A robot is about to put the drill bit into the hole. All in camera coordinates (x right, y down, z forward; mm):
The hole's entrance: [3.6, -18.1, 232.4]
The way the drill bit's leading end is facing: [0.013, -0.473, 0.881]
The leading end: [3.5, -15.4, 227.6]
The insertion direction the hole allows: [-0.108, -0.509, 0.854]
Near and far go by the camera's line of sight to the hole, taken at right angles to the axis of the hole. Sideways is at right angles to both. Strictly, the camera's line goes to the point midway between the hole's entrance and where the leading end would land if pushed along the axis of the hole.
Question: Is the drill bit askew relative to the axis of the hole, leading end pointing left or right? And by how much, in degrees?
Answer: 6 deg right
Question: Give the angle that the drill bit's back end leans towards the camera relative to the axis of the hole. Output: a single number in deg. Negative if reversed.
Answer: +4
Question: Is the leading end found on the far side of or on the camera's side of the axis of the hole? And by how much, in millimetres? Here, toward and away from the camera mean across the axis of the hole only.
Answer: 0.2 mm to the camera's side
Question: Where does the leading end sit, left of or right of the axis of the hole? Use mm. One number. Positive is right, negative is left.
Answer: -0.6
